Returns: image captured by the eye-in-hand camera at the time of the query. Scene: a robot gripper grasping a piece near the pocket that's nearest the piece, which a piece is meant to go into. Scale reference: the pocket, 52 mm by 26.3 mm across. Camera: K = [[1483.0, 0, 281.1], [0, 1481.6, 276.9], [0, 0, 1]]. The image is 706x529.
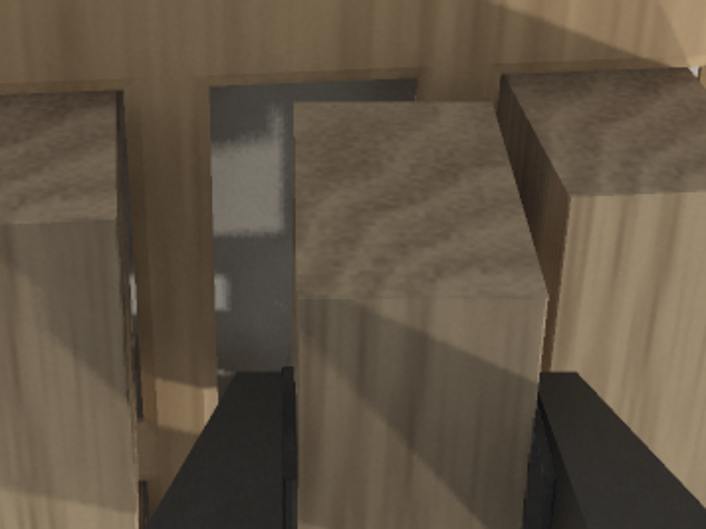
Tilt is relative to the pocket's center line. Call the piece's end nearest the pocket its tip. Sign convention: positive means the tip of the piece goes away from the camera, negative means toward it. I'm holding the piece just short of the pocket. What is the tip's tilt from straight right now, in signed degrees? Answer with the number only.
2.3
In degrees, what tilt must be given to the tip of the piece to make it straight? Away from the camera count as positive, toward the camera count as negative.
-2.3°
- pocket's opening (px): (312, 262)
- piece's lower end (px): (385, 276)
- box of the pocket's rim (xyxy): [209, 81, 419, 422]
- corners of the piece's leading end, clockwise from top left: (293, 101), (492, 101), (465, 429), (291, 429)
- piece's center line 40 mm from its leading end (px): (407, 467)
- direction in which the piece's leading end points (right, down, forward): [0.00, -0.52, 0.86]
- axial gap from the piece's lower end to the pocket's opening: 5.6 mm
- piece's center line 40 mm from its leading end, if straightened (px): (442, 471)
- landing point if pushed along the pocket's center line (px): (378, 254)
